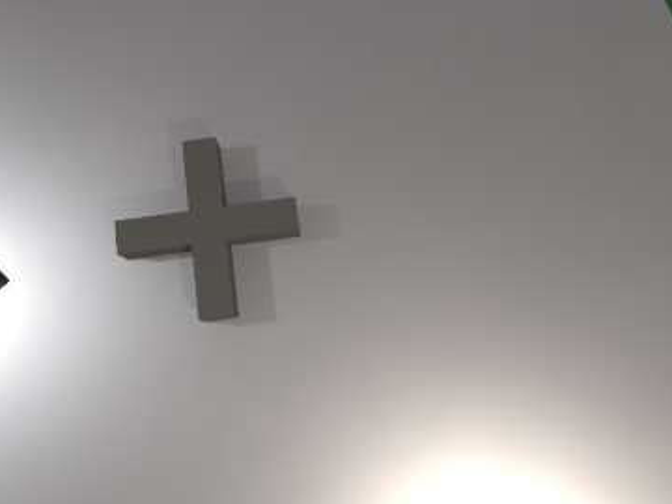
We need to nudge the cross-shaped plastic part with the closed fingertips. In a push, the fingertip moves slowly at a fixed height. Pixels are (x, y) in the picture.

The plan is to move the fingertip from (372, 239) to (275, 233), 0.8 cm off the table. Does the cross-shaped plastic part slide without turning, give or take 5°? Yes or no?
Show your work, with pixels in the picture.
In the picture, it goes mostly left.
The center of mass is at (210, 228).
The push's line passes through the center of mass.
Pushing left, through the center of mass, slides it with almost no turn.
Answer: Yes
